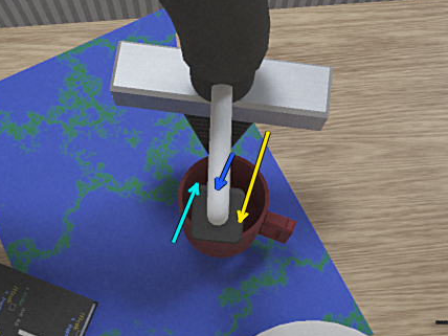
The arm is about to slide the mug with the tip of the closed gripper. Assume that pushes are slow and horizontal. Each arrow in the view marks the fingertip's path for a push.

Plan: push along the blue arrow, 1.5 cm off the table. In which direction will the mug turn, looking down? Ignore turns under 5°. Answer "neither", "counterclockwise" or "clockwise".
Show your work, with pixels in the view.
The push goes from [232, 154] to [217, 188].
In the view, it goes mostly down.
The center of mass is at [227, 212]. Projected to the push's height, it's at [226, 217].
The push's line passes left of the center of mass.
Pushing down, left of the center of mass, turns it counterclockwise.
Answer: counterclockwise
